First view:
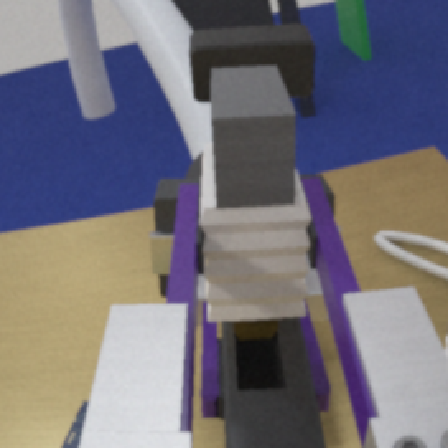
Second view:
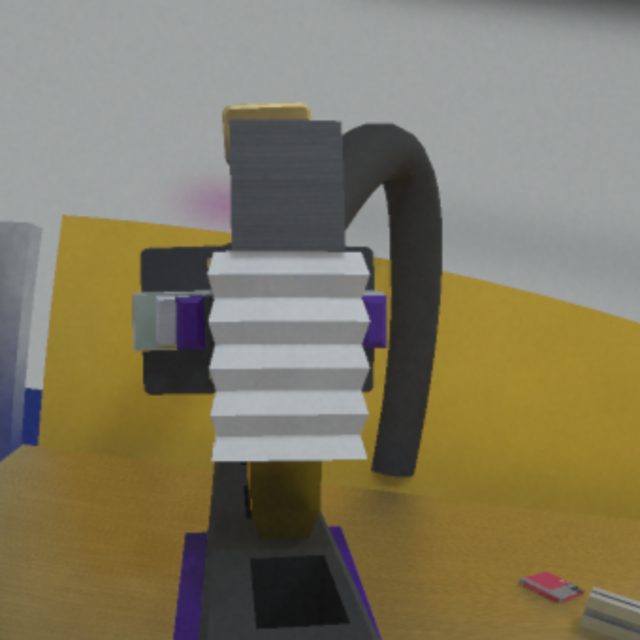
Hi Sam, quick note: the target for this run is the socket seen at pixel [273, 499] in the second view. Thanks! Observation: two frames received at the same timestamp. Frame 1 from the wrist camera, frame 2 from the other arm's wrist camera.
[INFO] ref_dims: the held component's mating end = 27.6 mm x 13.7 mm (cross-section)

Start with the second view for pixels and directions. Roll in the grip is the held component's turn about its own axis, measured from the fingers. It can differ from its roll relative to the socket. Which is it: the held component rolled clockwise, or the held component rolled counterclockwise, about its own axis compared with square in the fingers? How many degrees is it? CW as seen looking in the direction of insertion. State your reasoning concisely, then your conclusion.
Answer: Across its tip, its midline runs from [257, 522] to [303, 521]
Square in the fingers, that would run from [257, 522] to [303, 521]
So it's rolled about 0°
Answer: 0 degrees
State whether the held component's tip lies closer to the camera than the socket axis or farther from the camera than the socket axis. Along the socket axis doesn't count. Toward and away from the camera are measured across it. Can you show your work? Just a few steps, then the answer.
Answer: The second view: tip at [280, 522], socket at [273, 499]
The first view: tip at [253, 317], socket at [258, 356]
Let g be the gap along the axis, d the offset away from the second view's camera, and s the offset to the right in the second view
s ≈ 1.6 mm
In the second view it looks -5.0 mm out along the axis: 0.96 g + 0.29 d = -5.0
In the first view it looks 13.1 mm out along the axis: 0.7 g - 0.72 d - 0.02 s = 13.1
Solving: g = 0.2 mm, d = -18.0 mm
Answer: closer
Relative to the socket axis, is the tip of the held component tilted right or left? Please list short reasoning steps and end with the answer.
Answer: Tip at [280, 522]
50 mm back along its center line: [280, 290]
If it were straight, that would be at [273, 290]
The difference has a component of 6.6 px right
At about 4.84 px/mm, that's 6.6 / 4.84 = 1.4 mm
Its back end leans asin(1.4 / 50) = 2° that way, so its tip points left
Answer: left
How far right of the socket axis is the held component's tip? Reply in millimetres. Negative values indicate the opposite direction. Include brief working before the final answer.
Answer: Tip at [280, 522], socket at [273, 499]
Gap along the axis ≈ 0.3 mm
Pushed straight in, it lands at [280, 523]
Its miss has a component of 6.7 px right
Scale that way ≈ 4.27 px/mm
Offset = 6.7 / 4.27 = 1.6 mm
Answer: 1.6
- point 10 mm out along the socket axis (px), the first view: [259, 333]
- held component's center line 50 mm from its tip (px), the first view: [250, 188]
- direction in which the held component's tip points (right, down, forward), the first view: [0.05, 0.94, 0.34]
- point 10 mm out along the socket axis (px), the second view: [272, 460]
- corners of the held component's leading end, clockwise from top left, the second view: [255, 508], [298, 507], [308, 537], [259, 538]
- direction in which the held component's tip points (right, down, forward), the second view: [0.02, 0.98, 0.21]
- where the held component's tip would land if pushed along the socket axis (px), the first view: [253, 318]
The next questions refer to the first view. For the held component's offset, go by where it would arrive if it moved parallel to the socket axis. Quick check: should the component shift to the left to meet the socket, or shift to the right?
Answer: It should shift to the right.
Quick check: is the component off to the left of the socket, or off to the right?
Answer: It's off to the left.
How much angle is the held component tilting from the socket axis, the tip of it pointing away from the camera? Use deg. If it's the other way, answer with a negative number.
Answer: 0
